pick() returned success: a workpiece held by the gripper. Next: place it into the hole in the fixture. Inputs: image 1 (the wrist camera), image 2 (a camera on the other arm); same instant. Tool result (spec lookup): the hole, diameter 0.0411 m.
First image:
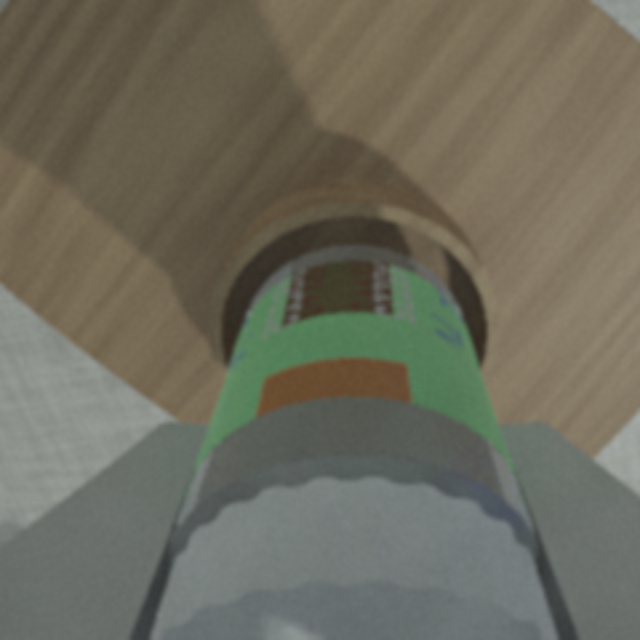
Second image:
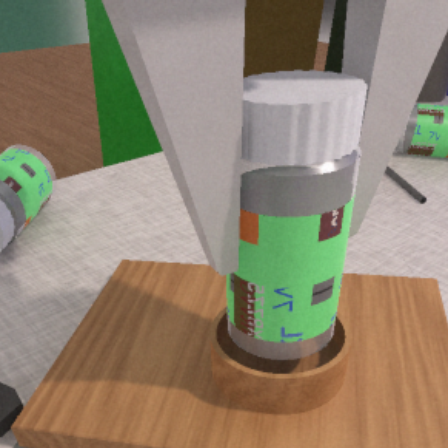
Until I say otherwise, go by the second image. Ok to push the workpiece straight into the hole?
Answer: Yes. It's lined up and straight, so slide it straight in.
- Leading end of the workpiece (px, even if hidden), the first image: (354, 342)
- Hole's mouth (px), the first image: (354, 341)
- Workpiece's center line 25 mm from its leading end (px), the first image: (354, 428)
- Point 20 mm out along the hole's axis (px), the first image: (354, 407)
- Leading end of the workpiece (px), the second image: (279, 330)
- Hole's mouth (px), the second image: (279, 331)
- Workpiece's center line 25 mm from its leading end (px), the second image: (284, 260)
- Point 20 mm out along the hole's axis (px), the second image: (283, 276)
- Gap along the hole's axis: 0.2 mm
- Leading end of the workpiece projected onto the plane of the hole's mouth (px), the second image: (279, 331)
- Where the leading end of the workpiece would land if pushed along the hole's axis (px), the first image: (354, 341)
